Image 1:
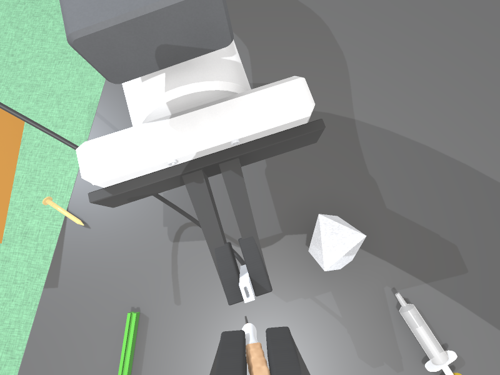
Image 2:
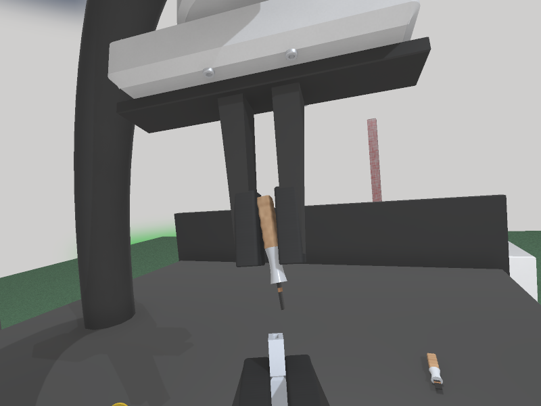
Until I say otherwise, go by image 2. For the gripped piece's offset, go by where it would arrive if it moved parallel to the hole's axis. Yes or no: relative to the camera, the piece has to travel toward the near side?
Yes

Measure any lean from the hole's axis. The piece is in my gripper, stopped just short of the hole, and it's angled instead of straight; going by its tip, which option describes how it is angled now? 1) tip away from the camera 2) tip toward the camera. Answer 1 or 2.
2

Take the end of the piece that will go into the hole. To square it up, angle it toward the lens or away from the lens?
Away from the lens

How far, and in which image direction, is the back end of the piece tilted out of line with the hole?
6° to the left

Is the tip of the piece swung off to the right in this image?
Yes.

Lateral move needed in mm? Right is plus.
-3.5 mm
